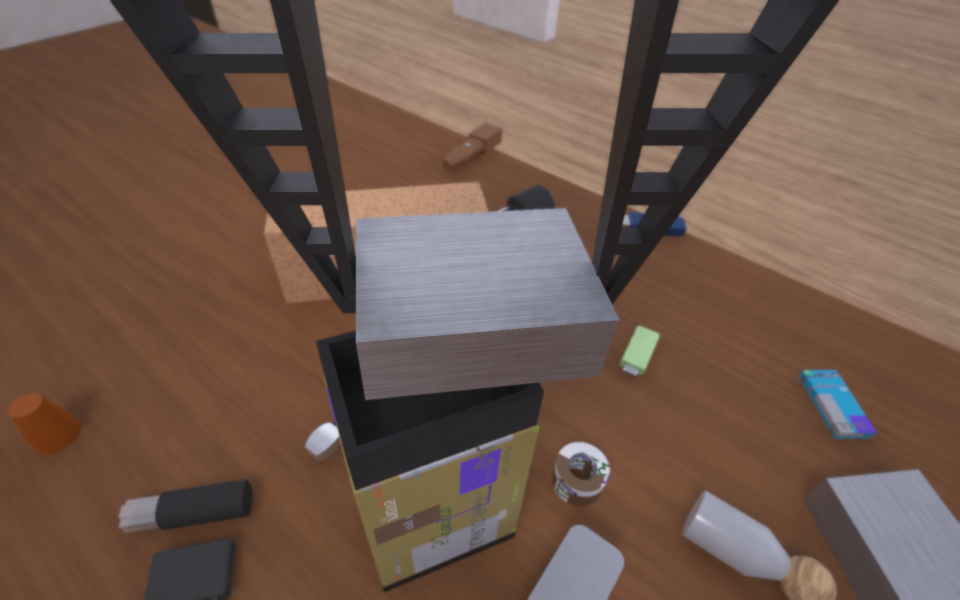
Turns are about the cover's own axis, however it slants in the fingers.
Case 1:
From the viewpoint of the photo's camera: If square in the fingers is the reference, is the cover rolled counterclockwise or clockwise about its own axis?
Counterclockwise
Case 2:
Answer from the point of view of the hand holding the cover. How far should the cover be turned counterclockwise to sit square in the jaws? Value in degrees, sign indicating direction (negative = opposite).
-9
